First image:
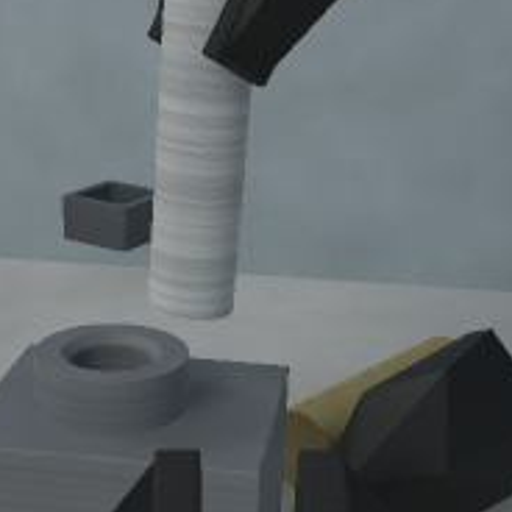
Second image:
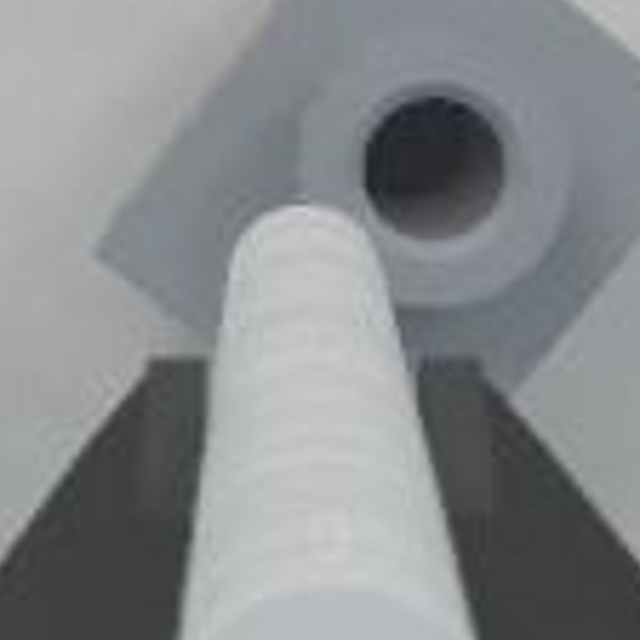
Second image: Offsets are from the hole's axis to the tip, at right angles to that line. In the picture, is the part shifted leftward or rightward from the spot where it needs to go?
It's shifted leftward.
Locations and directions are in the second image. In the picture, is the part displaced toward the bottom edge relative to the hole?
Yes
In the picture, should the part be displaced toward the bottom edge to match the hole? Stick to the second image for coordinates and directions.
No
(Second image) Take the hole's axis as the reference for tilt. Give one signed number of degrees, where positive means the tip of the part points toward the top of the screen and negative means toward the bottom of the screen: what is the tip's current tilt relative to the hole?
3
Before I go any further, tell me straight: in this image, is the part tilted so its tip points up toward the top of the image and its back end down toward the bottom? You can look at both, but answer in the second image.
Yes
